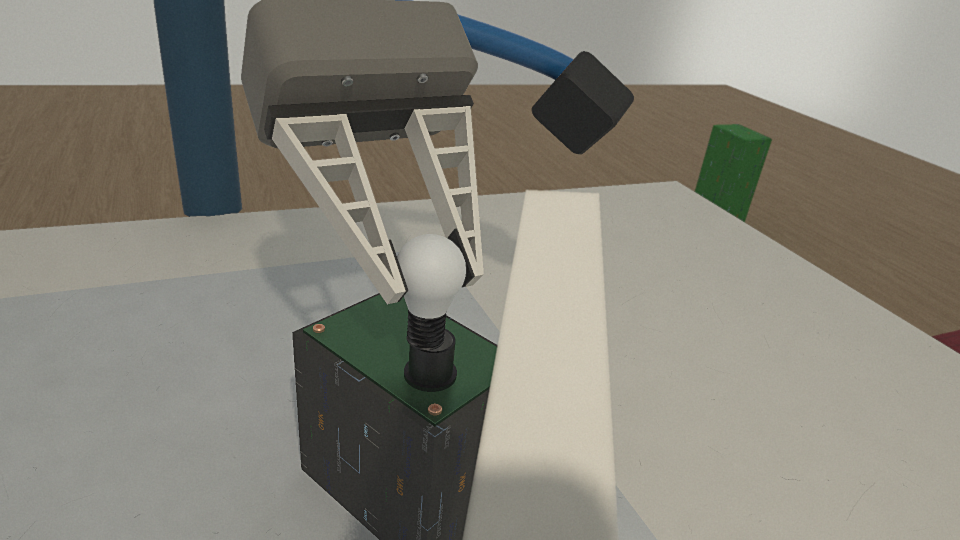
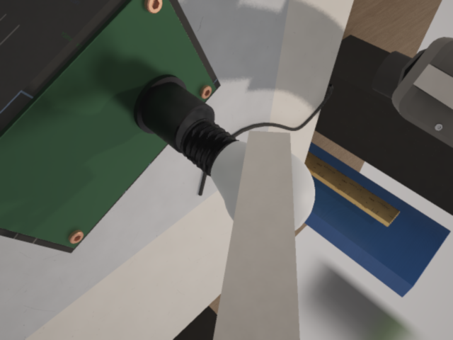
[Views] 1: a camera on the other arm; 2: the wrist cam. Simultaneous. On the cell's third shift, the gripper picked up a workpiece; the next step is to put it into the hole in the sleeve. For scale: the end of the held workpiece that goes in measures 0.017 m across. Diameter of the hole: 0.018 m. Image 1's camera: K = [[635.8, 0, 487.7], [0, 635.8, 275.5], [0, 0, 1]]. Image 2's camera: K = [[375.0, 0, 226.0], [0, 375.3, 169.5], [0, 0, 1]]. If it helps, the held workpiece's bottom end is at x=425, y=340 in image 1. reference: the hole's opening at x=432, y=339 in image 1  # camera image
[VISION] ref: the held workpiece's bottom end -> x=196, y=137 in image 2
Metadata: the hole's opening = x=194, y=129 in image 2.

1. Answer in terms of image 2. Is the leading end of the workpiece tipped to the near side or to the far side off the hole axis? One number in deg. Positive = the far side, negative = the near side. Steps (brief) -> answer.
If it were straight, the workpiece would be seen about 57° from end-on
It's seen about 56° from end-on
Its back end leans 57 - 56 = 1° to the near side, so its leading end points to the far side
Answer: 1
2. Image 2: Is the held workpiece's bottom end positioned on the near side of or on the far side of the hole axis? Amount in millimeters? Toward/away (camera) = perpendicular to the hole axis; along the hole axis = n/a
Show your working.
Image 2: leading end at x=196, y=137, hole at x=194, y=129
Image 1: leading end at x=425, y=340, hole at x=432, y=339
Let g be the gap along the axis, d the offset away from image 2's camera, and s the offset downward in image 2
s ≈ 1.8 mm
In image 2 it looks 2.0 mm out along the axis: 0.83 g + 0.55 d = 2.0
In image 1 it looks -0.7 mm out along the axis: 0.81 g - 0.49 d + 0.33 s = -0.7
Solving: g = 0.3 mm, d = 3.2 mm
Answer: 3.2 mm to the far side
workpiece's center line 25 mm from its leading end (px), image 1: x=428, y=291
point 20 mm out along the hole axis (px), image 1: x=435, y=301
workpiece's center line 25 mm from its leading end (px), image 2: x=244, y=174
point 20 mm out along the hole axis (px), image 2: x=234, y=159
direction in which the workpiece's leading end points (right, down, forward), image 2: [-0.70, -0.55, 0.46]
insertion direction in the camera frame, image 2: [-0.71, -0.55, 0.44]
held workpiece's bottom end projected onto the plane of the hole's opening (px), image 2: x=195, y=136
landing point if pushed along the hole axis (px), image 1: x=425, y=340
